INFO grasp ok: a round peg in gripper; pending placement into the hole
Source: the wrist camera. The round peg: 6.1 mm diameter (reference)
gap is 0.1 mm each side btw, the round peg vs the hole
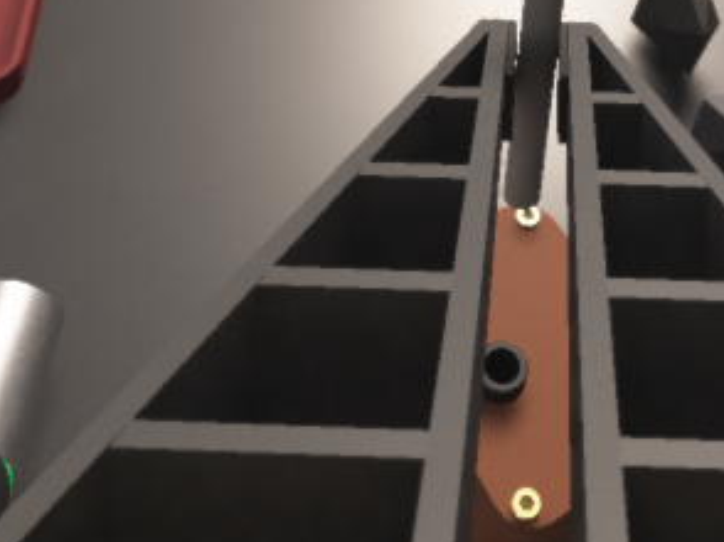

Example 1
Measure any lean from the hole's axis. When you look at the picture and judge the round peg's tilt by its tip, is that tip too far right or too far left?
The tip is too far right.
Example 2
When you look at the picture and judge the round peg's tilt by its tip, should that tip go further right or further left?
The tip should go further left.
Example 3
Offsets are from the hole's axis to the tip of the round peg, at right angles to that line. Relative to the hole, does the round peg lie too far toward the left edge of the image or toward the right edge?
It lies too far toward the left edge.
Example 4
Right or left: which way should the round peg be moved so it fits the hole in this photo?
right
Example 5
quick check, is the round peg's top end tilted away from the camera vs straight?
yes
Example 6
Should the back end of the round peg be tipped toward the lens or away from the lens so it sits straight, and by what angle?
Toward the lens, 4°
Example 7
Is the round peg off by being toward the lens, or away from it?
Away from the lens, 10 mm.
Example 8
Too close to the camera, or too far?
Too far.
